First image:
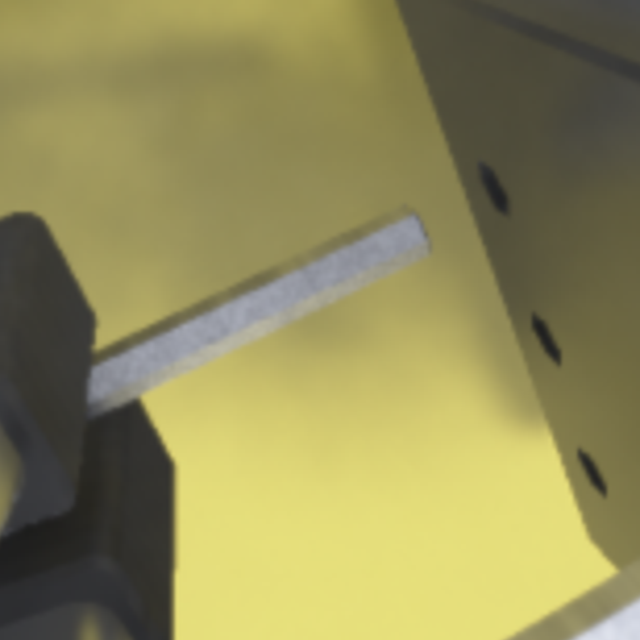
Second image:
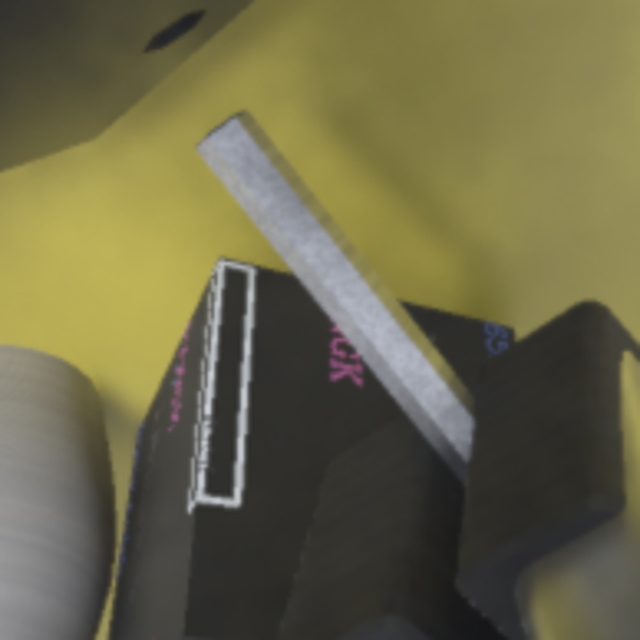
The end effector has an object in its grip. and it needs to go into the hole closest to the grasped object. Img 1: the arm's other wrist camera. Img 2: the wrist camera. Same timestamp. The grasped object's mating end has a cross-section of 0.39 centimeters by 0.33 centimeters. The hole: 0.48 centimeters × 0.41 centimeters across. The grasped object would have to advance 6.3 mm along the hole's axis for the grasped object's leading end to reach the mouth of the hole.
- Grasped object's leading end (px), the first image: x=420, y=228
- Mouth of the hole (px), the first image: x=494, y=189
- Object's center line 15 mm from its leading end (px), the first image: x=217, y=325
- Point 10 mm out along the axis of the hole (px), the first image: x=368, y=253
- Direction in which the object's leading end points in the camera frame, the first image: [0.89, -0.43, 0.17]
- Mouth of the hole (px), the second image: x=175, y=31
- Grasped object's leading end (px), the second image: x=220, y=126
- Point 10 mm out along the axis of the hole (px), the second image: x=275, y=165
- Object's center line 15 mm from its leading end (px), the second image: x=373, y=320
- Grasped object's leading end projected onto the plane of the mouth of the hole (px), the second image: x=155, y=40
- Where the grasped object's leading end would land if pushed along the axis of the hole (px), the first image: x=499, y=187
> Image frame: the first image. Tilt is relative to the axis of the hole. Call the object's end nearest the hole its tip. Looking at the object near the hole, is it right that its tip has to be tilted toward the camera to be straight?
No
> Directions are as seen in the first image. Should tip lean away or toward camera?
away
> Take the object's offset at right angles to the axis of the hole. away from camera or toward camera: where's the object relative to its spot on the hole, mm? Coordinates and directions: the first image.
toward camera, 1.5 mm
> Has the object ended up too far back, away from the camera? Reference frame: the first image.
No
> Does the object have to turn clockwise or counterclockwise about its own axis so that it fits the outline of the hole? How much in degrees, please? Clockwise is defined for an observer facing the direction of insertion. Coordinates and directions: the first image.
3° counterclockwise
